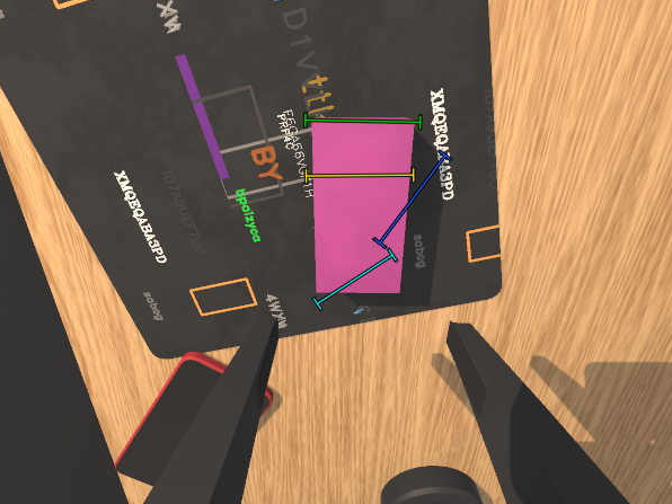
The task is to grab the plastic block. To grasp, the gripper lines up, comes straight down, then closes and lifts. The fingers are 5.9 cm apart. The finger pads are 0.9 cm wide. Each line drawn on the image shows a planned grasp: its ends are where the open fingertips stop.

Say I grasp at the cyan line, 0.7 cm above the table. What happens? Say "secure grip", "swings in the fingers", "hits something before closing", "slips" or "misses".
hits something before closing
